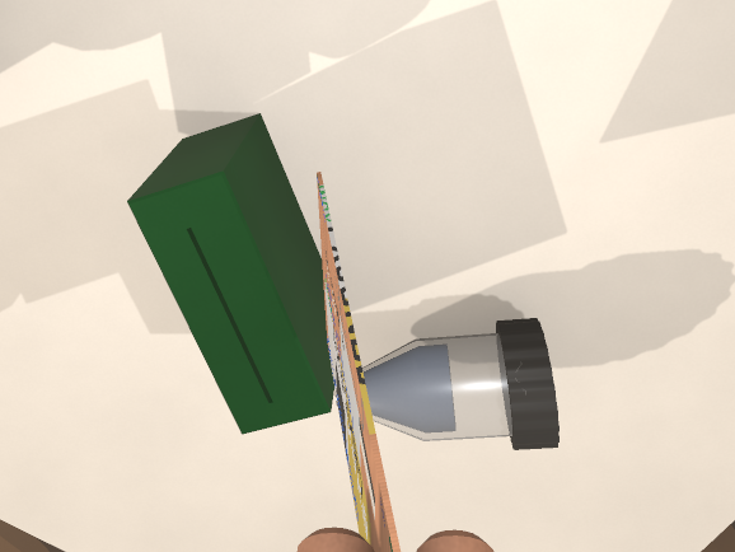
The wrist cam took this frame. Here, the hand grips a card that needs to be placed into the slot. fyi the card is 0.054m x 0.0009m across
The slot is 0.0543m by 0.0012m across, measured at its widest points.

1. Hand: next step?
Tilt the card's back end 18° left and 10° toward the camera, pivoting on its leading end. Twist it 18° counterclockwise, as seen from its back end. Move the card 17.2 mm left and 29.9 mm away from the camera. Then guide it straight in.
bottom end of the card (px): (324, 263)
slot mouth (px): (231, 319)
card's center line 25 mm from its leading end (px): (341, 358)
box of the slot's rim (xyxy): [188, 231, 271, 400]
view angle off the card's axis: 47°
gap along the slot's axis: 10.4 mm
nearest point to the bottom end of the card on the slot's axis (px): (220, 346)
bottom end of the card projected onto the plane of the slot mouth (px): (329, 240)
